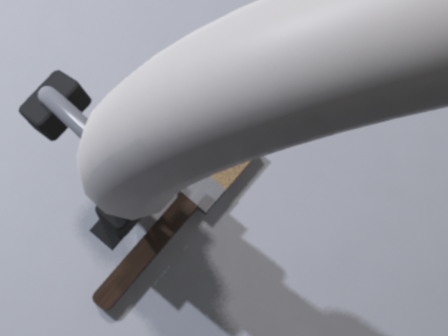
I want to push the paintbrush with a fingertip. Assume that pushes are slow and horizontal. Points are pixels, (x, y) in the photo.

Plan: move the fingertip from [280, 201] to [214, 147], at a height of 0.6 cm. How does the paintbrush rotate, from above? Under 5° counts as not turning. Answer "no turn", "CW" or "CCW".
CCW
